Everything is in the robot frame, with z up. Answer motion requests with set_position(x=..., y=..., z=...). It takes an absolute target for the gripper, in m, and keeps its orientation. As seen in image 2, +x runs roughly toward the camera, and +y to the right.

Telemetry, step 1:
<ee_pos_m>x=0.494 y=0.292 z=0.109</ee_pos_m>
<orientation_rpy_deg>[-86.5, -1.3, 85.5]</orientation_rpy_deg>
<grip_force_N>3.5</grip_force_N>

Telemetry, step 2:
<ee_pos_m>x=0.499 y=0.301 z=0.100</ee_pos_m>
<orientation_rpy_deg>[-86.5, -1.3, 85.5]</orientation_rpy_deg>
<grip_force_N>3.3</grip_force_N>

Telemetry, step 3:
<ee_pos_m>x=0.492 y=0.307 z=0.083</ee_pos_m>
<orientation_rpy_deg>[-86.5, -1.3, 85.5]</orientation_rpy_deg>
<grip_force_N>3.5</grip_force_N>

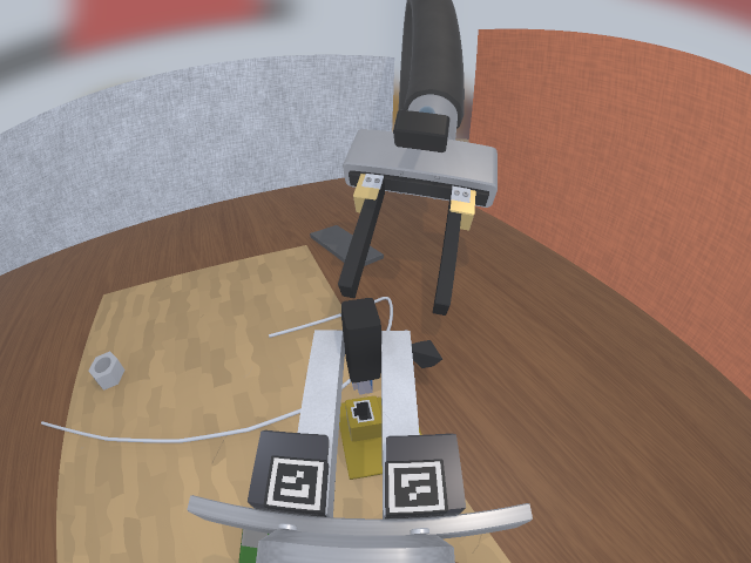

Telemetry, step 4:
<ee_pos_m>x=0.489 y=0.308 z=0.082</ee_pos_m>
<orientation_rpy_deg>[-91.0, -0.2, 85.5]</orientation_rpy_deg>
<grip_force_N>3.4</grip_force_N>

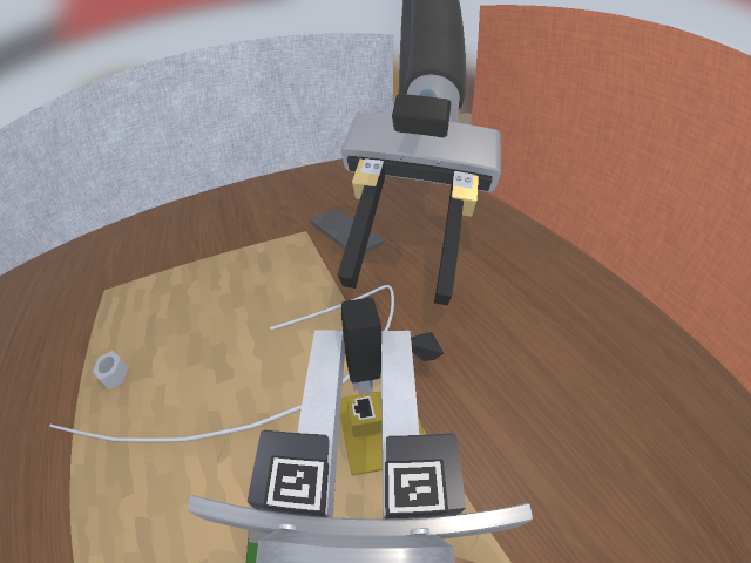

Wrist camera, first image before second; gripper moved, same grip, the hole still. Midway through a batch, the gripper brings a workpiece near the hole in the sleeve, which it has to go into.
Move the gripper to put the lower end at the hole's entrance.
set_position(x=0.489, y=0.308, z=0.057)
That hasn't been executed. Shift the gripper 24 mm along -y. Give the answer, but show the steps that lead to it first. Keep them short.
Now at x=0.489 y=0.308 z=0.082
Move by x=0.000 y=-0.024 z=0.000
x: 0.489 + 0.000 = 0.489
y: 0.308 - 0.024 = 0.284
z: 0.082 + 0.000 = 0.082
Answer: set_position(x=0.489, y=0.284, z=0.082)
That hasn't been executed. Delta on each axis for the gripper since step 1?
x=-0.005 y=0.016 z=-0.027
